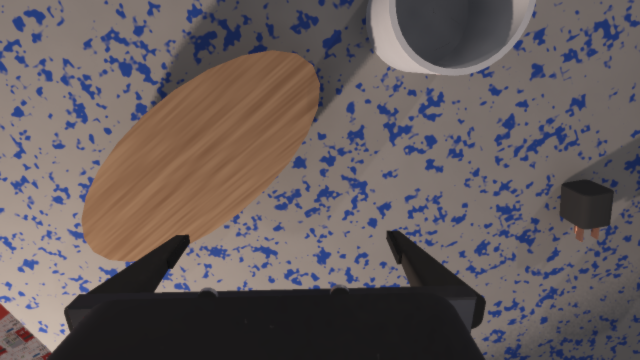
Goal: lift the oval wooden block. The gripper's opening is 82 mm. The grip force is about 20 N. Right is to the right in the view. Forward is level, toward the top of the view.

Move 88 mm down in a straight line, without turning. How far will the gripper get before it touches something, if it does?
All the way
